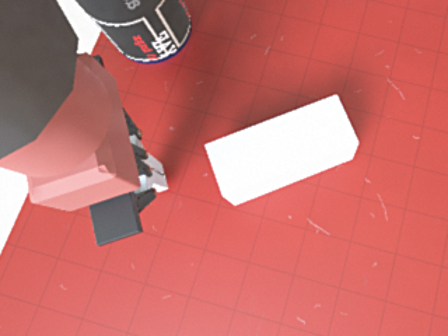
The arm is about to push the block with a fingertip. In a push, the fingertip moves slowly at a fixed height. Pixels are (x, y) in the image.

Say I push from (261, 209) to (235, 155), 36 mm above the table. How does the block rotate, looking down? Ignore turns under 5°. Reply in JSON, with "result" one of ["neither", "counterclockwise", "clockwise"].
{"result": "clockwise"}
